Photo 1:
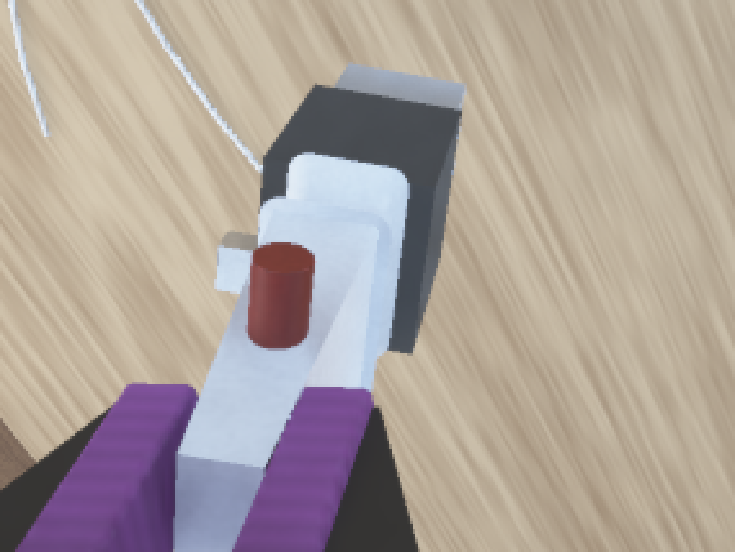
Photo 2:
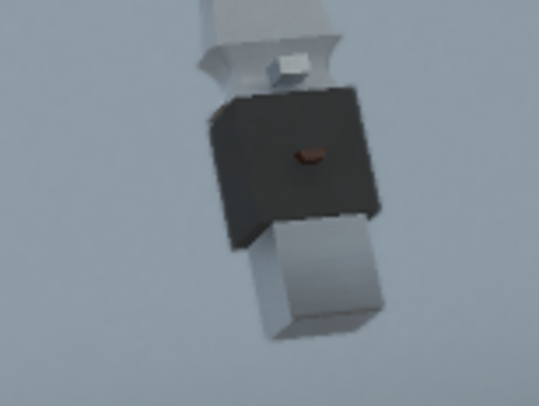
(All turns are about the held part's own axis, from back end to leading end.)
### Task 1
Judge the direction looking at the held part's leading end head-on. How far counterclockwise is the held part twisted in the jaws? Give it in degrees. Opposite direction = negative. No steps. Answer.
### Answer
10
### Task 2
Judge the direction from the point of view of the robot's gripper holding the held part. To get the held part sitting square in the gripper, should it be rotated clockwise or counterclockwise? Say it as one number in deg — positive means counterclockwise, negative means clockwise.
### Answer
10
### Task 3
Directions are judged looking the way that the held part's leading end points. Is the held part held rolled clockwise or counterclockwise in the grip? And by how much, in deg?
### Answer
Clockwise, 10°
